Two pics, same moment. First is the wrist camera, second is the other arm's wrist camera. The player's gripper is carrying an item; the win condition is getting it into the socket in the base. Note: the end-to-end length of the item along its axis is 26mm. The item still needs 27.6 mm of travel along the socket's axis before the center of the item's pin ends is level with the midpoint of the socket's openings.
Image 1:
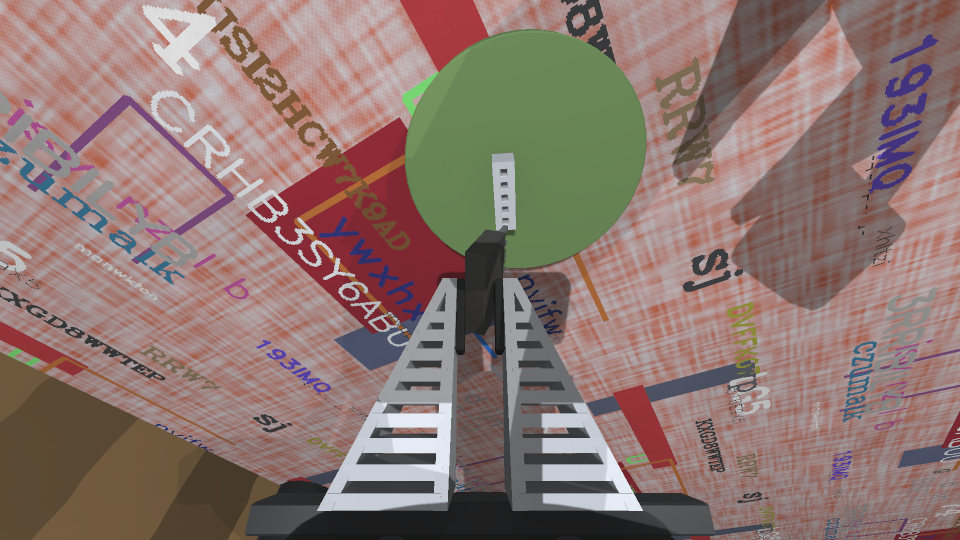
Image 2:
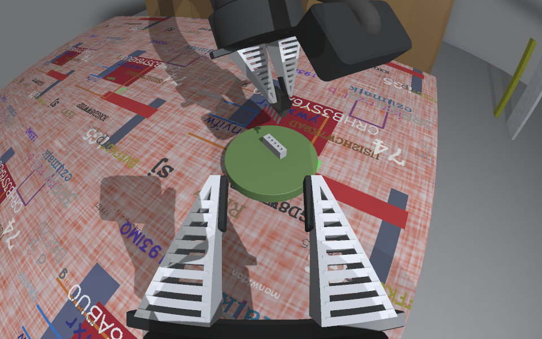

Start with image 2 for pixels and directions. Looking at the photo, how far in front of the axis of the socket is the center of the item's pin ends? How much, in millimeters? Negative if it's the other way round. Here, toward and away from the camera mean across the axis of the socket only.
-7
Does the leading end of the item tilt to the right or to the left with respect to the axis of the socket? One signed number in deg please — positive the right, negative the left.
-20
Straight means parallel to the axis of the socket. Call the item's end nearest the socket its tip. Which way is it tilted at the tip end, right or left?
left
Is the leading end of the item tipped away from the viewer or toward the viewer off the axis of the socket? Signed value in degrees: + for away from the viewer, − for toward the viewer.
-6
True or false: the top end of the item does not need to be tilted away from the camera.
True
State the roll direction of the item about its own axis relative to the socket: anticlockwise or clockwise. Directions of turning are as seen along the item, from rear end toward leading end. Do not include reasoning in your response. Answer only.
clockwise
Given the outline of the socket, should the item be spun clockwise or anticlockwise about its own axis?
anticlockwise
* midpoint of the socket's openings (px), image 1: (504, 198)
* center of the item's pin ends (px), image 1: (503, 255)
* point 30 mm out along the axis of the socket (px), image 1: (508, 239)
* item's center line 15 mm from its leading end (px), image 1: (488, 276)
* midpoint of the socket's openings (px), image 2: (274, 142)
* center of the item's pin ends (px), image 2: (271, 116)
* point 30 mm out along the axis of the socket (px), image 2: (275, 119)
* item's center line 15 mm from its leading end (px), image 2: (277, 104)
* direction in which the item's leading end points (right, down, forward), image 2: [-0.35, 0.66, 0.66]
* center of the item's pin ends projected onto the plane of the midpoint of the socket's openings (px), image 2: (271, 137)
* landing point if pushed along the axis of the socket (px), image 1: (501, 216)
